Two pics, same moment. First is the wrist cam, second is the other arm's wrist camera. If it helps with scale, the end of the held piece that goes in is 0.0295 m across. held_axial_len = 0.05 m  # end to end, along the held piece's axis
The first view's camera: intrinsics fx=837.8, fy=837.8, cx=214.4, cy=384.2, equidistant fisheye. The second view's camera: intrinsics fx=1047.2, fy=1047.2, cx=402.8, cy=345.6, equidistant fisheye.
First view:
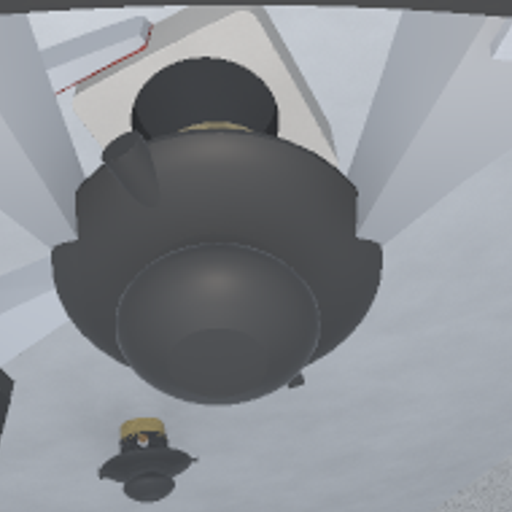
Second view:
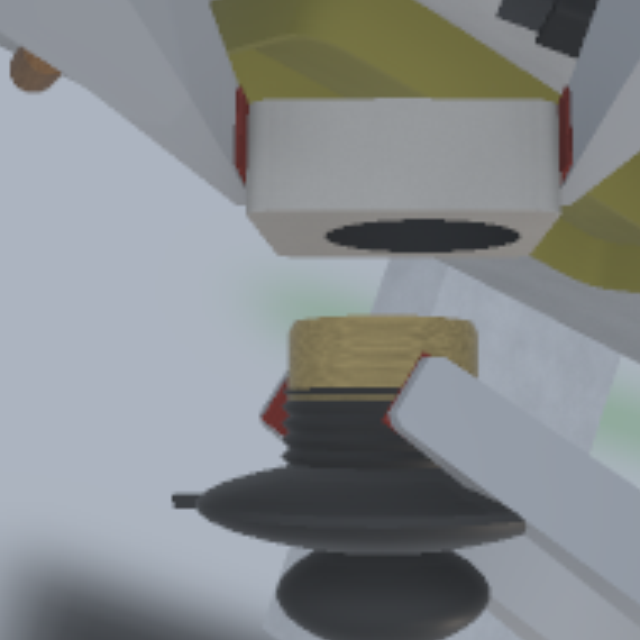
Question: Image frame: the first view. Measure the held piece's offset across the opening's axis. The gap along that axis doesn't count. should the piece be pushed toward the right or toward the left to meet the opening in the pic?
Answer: toward the left
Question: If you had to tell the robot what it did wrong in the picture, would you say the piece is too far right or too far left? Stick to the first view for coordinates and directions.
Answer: I'd say it's too far right.
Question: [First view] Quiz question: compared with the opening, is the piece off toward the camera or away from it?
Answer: Away from it
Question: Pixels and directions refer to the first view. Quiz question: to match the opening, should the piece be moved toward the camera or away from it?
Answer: Toward it
